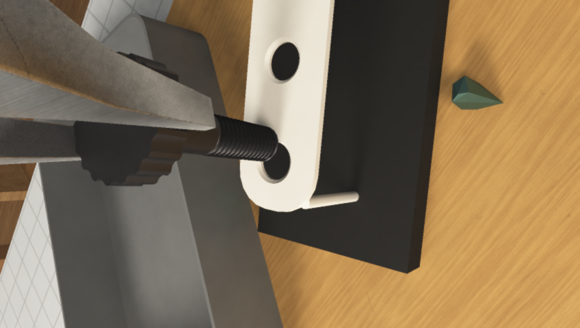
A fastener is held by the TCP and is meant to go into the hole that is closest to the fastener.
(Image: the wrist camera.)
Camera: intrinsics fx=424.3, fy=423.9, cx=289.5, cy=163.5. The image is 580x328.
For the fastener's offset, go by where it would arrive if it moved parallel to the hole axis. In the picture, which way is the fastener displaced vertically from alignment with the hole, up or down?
Up
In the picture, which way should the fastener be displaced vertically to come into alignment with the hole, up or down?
Down
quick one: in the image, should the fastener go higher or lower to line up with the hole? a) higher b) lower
b
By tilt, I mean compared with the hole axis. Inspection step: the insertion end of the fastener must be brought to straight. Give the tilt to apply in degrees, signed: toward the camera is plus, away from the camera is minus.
6°
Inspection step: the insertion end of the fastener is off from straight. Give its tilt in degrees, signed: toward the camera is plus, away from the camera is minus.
-6°
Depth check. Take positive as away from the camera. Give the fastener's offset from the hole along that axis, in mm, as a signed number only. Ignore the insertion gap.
+4
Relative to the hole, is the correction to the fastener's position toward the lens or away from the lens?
Toward the lens
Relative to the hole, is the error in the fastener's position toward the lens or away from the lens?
Away from the lens
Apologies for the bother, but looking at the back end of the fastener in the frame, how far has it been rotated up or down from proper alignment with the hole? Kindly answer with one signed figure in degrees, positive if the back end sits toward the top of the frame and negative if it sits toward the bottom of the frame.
+4°
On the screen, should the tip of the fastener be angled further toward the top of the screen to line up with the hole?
Yes
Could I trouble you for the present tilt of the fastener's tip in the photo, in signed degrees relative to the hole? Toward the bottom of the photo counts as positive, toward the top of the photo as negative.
+4°
